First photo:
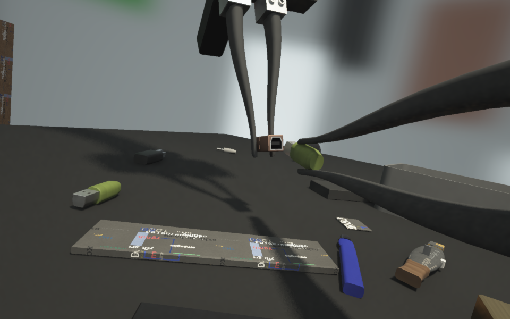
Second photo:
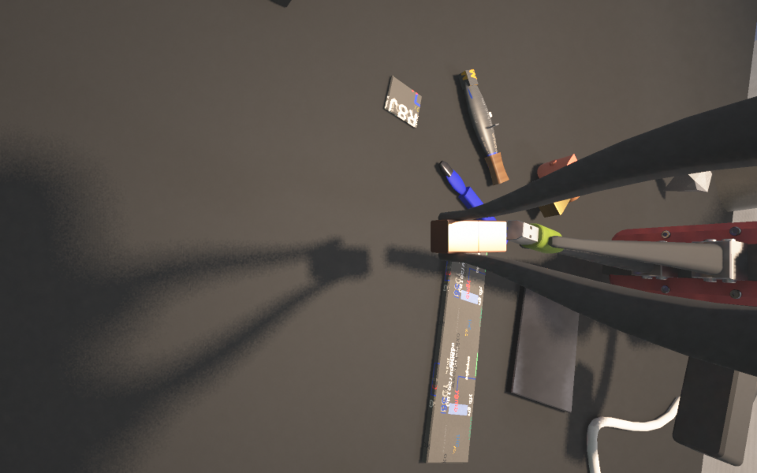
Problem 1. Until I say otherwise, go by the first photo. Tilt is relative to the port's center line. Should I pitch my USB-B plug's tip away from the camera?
No.
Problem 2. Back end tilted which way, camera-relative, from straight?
Toward the camera.
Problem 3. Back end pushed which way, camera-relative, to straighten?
Away from the camera.
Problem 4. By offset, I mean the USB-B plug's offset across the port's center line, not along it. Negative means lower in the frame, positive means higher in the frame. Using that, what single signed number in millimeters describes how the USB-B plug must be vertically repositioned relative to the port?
+2.9 mm
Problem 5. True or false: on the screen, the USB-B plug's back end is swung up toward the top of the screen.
False
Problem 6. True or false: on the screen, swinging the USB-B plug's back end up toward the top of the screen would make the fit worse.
False
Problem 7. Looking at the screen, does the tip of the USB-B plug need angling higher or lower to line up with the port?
Lower
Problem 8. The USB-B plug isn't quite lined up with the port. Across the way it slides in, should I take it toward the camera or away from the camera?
toward
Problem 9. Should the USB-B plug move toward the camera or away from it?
toward
